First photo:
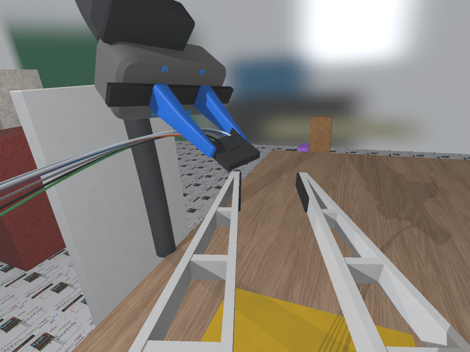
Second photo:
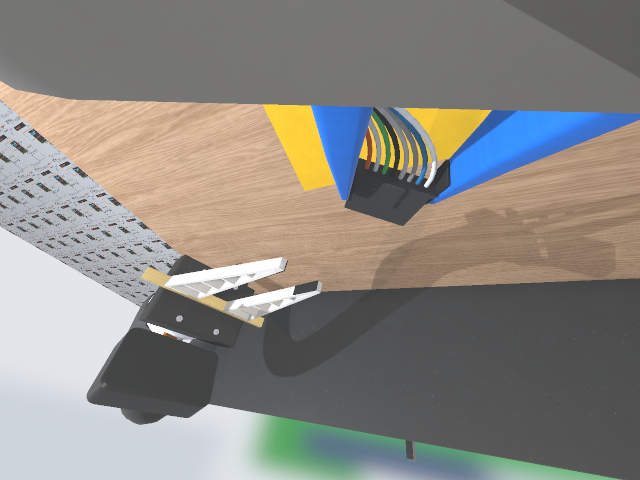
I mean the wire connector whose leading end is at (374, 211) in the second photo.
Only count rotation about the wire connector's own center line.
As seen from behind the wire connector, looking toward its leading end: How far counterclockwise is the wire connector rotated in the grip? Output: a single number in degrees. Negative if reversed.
-14
